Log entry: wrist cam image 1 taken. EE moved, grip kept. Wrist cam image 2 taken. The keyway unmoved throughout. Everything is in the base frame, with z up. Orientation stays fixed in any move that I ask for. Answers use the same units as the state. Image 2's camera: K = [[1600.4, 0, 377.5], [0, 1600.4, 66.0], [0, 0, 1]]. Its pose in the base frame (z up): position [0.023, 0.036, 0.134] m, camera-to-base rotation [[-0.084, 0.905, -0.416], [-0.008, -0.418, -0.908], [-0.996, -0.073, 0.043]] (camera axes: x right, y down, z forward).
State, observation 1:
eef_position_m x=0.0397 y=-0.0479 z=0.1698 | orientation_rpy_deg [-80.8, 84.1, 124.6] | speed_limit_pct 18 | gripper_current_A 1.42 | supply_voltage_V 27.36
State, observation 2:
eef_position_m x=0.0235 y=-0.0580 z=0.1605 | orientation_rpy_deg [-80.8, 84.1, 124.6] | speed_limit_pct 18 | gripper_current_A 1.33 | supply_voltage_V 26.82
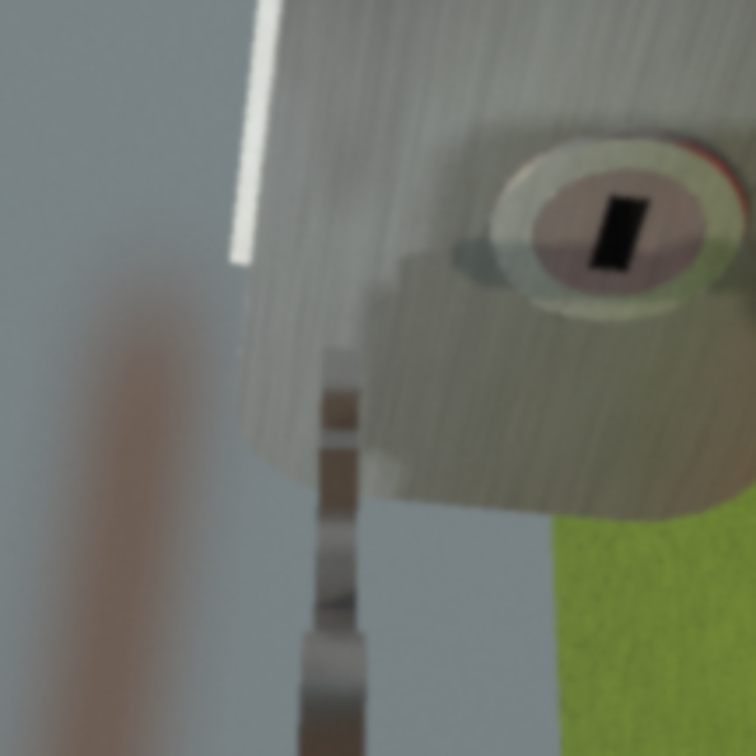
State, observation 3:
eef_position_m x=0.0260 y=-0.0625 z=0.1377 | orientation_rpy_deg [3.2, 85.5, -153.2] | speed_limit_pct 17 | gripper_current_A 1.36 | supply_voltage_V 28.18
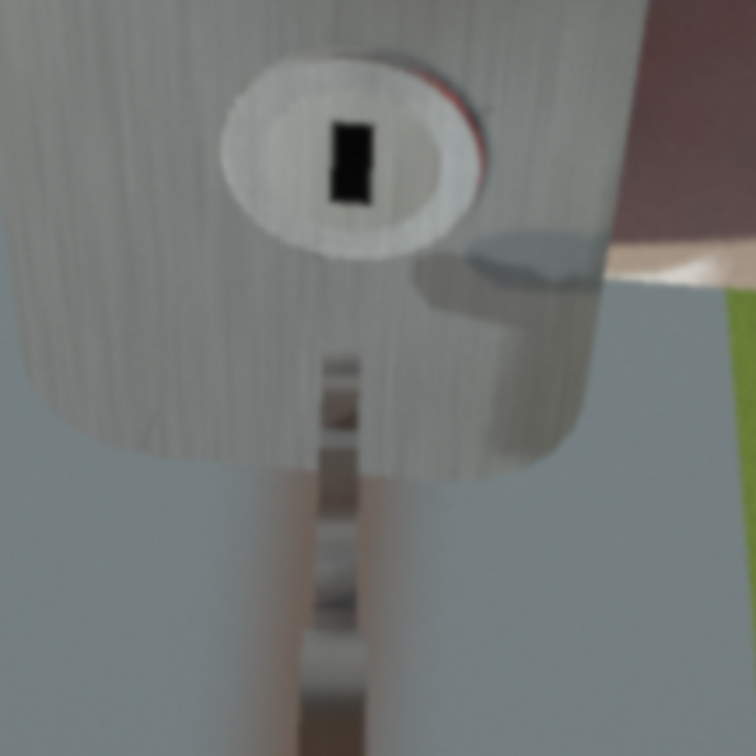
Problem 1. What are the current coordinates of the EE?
x=0.0260 y=-0.0625 z=0.1377
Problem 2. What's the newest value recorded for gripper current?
1.36 A
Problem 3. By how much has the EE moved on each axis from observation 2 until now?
x=0.0025 y=-0.0045 z=-0.0228
